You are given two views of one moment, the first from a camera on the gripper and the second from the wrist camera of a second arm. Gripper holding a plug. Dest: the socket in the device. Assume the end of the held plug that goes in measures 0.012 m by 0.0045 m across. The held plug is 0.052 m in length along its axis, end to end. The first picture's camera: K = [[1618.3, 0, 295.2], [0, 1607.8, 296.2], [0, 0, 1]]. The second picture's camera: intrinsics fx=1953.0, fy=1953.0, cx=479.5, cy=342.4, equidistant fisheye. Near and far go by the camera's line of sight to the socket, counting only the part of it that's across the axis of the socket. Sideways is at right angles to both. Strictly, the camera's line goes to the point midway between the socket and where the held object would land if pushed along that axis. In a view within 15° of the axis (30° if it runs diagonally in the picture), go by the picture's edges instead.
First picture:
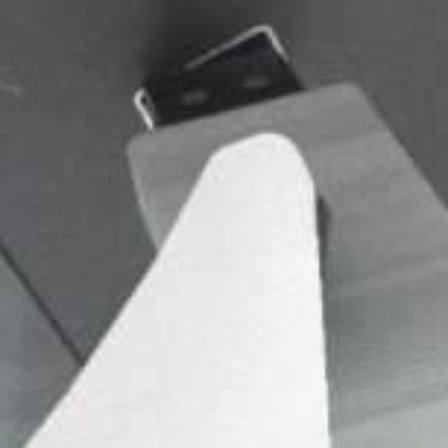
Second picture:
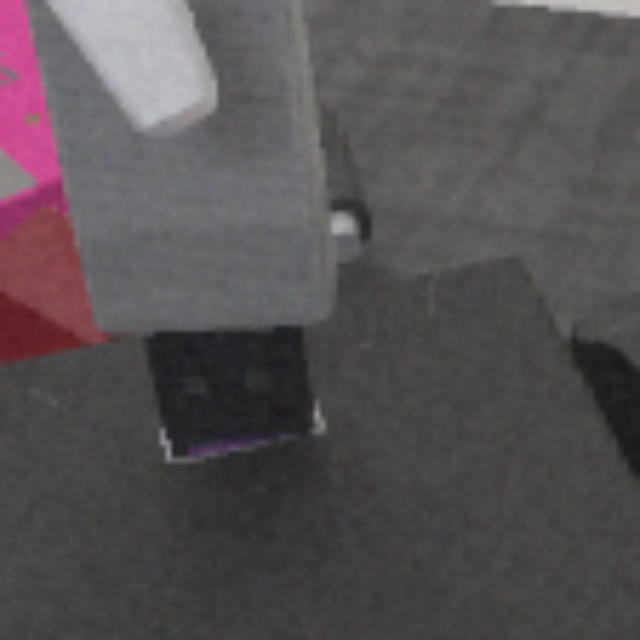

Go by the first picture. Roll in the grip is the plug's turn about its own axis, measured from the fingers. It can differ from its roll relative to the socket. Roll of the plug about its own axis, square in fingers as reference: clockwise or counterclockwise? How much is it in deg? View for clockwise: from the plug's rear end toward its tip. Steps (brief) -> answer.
Across its tip, its midline runs from (146, 102) to (281, 68)
Square in the fingers, that would run from (151, 117) to (276, 53)
So it's rolled about 15° clockwise
Answer: 15° clockwise

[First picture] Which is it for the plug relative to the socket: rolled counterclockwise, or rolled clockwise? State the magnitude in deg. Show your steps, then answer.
Across its tip, its midline runs from (146, 102) to (281, 68)
Matched to the socket, that would run from (152, 119) to (275, 52)
So it's rolled about 16° clockwise
Answer: 16° clockwise

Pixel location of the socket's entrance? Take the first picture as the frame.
(213, 84)

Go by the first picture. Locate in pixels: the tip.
(213, 85)

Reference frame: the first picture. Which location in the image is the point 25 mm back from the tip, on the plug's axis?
(291, 226)

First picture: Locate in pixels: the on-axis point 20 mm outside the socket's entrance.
(272, 193)

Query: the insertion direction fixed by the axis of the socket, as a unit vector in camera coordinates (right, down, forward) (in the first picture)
[-0.27, -0.52, 0.81]

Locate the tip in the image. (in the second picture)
(240, 423)

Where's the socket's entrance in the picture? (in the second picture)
(241, 428)

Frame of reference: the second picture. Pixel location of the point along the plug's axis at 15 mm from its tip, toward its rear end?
(212, 272)

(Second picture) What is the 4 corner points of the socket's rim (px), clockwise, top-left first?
(164, 427), (309, 395), (320, 430), (172, 462)

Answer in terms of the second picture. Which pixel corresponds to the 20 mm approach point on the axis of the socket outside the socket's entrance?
(203, 224)

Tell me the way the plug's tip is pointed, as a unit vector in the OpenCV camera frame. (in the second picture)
[0.08, 0.81, 0.58]

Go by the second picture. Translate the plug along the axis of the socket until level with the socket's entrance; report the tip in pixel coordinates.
(241, 427)

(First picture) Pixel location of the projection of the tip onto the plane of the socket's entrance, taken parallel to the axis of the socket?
(212, 83)
